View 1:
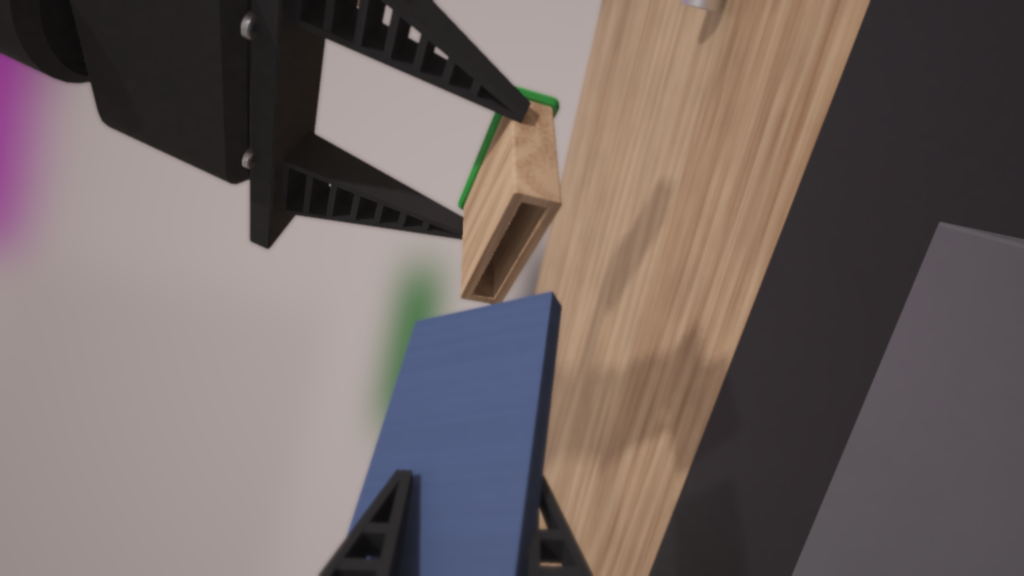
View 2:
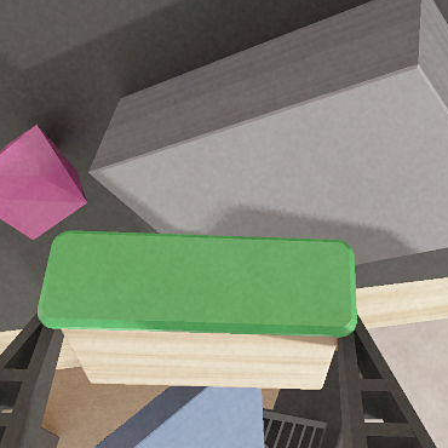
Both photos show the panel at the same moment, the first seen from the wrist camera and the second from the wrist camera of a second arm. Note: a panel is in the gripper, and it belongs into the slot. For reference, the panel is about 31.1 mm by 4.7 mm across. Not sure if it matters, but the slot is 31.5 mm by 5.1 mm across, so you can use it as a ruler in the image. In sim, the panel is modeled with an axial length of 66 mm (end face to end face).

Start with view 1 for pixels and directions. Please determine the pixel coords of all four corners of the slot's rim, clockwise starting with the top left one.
(521, 202), (547, 208), (493, 298), (472, 294)

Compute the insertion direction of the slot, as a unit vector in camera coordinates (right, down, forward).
[-0.02, -0.82, 0.58]

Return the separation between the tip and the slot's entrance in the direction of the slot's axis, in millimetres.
12

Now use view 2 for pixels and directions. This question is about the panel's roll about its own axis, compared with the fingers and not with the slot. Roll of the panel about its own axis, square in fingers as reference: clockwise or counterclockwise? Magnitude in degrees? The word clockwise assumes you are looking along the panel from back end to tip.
28° counterclockwise

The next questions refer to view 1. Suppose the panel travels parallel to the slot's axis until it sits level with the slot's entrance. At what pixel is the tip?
(486, 266)

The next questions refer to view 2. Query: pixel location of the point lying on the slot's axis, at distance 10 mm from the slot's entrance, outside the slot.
(210, 373)

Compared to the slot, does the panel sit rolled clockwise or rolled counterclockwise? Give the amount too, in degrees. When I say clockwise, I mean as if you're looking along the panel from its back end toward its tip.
43° clockwise

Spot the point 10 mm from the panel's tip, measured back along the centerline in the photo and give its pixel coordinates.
(186, 419)

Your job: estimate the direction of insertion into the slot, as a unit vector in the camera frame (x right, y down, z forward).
[0.05, -0.60, -0.80]

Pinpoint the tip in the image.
(180, 392)

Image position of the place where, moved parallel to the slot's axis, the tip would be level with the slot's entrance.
(176, 371)

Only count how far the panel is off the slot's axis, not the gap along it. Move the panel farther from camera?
Yes

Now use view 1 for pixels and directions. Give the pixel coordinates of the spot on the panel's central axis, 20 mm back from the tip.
(466, 399)

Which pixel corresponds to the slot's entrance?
(506, 255)

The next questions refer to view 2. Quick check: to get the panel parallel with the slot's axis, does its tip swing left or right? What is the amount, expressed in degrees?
0°

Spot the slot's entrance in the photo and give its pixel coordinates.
(208, 354)

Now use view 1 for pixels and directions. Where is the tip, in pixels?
(486, 313)

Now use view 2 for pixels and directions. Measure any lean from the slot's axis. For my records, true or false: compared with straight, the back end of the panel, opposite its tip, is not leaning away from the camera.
True

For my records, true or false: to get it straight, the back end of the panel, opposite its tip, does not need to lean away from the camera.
False

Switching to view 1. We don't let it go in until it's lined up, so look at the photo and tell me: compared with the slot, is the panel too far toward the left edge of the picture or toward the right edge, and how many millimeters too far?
Toward the left edge, 4 mm

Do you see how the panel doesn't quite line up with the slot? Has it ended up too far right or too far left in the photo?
It's ended up too far left.
